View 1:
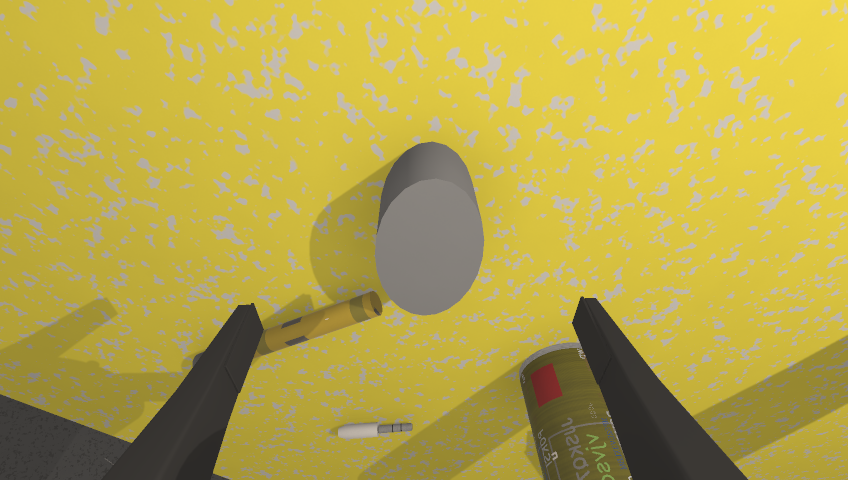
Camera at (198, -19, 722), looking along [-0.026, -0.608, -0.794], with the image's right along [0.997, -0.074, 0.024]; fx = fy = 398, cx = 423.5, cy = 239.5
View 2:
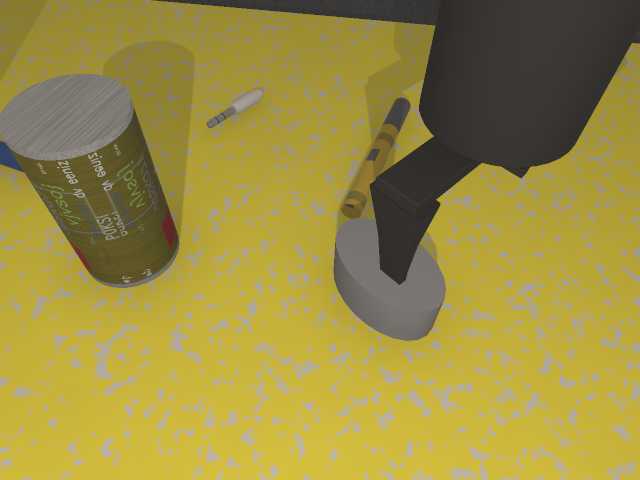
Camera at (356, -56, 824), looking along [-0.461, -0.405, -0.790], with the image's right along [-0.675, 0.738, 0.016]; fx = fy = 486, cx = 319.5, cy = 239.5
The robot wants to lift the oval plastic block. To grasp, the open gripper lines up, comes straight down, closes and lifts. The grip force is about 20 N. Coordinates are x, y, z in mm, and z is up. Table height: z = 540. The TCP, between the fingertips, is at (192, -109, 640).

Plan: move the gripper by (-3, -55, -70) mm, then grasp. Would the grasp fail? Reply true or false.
false

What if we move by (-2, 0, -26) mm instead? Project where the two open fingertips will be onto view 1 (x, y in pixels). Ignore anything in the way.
(275, 259) and (545, 255)
